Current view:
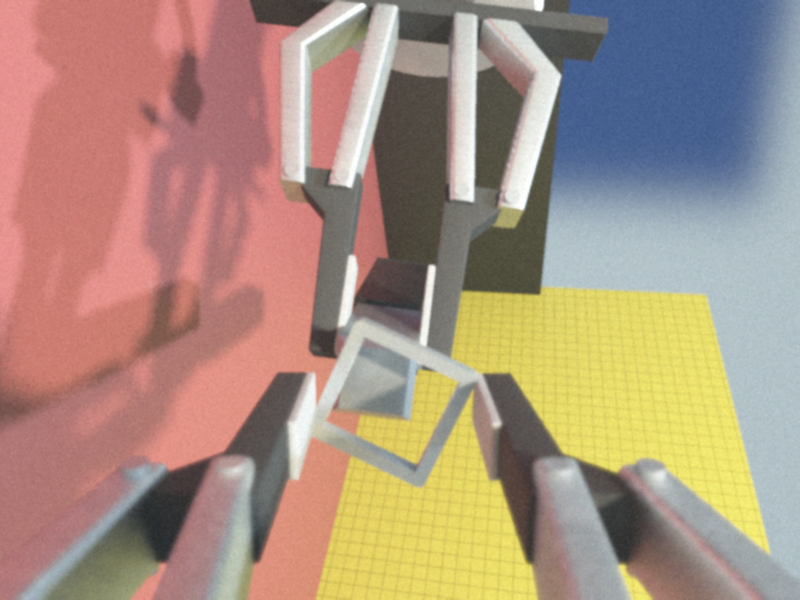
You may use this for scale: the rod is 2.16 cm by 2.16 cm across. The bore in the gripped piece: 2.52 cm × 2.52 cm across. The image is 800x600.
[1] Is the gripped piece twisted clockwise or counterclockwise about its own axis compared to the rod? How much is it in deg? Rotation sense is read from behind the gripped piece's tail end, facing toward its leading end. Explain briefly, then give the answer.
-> Across its leading end, its midline runs from (333, 371) to (450, 427)
Matched to the rod, that would run from (328, 389) to (456, 409)
So it's rolled about 18° clockwise
So: 18° clockwise
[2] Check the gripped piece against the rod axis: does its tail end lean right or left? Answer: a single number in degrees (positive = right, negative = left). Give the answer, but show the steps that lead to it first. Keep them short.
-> Leading end at (392, 399)
10 mm back along its center line: (387, 413)
If it were straight, that would be at (389, 414)
The difference has a component of 2.7 px left
At about 4.33 px/mm, that's 2.7 / 4.33 = 0.6 mm
Its tail end leans asin(0.6 / 10) = 3° that way, so its leading end points right
So: -3
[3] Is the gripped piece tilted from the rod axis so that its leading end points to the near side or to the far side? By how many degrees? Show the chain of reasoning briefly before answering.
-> If it were straight, the gripped piece would be seen about 21° from end-on
It's seen about 20° from end-on
Its tail end leans 21 - 20 = 1° to the near side, so its leading end points to the far side
So: 1° to the far side
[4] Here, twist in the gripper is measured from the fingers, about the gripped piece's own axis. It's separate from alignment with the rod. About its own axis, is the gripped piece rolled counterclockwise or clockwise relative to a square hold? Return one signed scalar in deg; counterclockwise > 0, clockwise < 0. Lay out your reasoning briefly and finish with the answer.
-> Across its leading end, its midline runs from (333, 371) to (450, 427)
Square in the fingers, that would run from (328, 396) to (457, 402)
So it's rolled about 24° clockwise
So: -24
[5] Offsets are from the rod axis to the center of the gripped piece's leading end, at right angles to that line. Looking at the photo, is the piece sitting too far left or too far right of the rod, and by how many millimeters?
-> Too far right, 5.4 mm
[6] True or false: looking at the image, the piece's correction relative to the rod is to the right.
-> False
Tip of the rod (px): (374, 380)
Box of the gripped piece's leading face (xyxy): [308, 314, 479, 481]
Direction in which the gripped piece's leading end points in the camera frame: [0.10, -0.17, 0.98]
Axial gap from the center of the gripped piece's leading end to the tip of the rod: 12.4 mm
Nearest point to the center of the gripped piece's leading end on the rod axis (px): (370, 397)
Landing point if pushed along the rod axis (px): (394, 382)
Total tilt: 4°
